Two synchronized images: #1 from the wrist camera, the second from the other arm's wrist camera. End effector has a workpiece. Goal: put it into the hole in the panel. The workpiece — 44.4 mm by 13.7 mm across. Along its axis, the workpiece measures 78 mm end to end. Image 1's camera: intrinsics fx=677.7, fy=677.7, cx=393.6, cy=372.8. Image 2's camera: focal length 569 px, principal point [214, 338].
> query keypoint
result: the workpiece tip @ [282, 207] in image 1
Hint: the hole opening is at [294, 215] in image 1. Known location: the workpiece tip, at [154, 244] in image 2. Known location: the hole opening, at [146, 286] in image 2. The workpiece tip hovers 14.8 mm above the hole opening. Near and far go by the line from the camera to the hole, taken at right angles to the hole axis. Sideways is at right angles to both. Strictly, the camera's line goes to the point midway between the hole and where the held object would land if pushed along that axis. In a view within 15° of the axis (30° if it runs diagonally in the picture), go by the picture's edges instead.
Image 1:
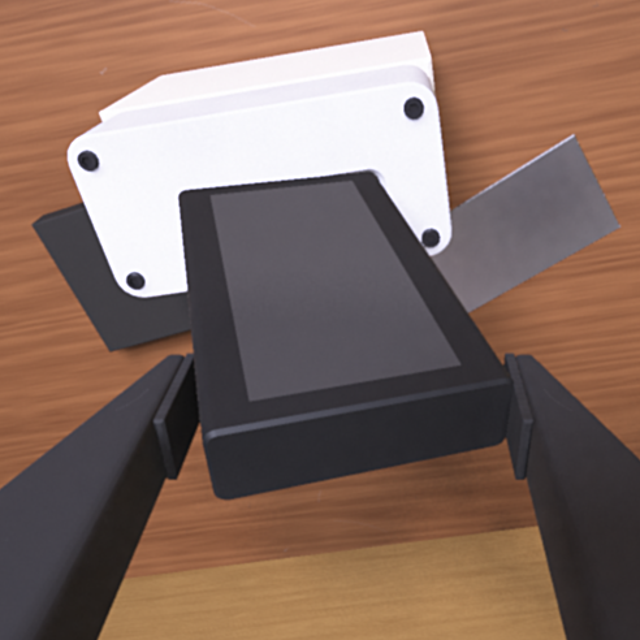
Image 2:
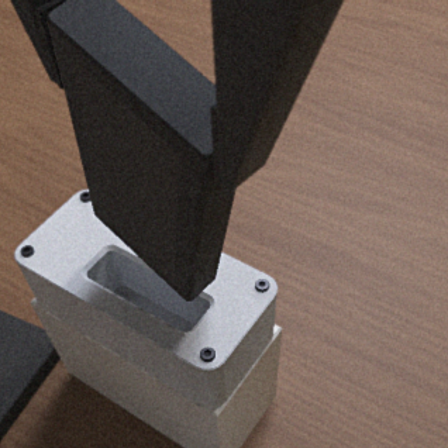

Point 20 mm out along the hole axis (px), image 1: [283, 245]
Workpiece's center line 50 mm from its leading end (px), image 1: [327, 330]
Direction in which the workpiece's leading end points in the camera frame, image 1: [-0.28, -0.61, 0.75]
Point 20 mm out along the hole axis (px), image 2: [136, 247]
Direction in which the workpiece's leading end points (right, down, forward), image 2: [-0.08, 0.28, 0.96]
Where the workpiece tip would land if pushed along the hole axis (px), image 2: [160, 273]
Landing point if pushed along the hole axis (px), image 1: [290, 187]

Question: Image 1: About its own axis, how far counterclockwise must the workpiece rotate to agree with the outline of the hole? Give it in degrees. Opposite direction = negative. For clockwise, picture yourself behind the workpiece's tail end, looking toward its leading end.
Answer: 8.8

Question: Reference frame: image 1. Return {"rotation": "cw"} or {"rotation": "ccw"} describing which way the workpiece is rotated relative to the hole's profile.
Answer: {"rotation": "cw"}

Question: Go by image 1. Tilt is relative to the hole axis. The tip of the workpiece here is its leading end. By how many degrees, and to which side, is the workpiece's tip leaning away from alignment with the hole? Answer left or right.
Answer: 17.4 degrees, left

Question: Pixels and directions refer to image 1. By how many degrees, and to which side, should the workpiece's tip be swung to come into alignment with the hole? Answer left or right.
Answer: 17.4 degrees, right

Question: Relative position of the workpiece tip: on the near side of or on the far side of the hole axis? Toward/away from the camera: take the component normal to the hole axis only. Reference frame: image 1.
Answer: Near side

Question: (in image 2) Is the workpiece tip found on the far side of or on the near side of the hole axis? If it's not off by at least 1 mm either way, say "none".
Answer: Far side
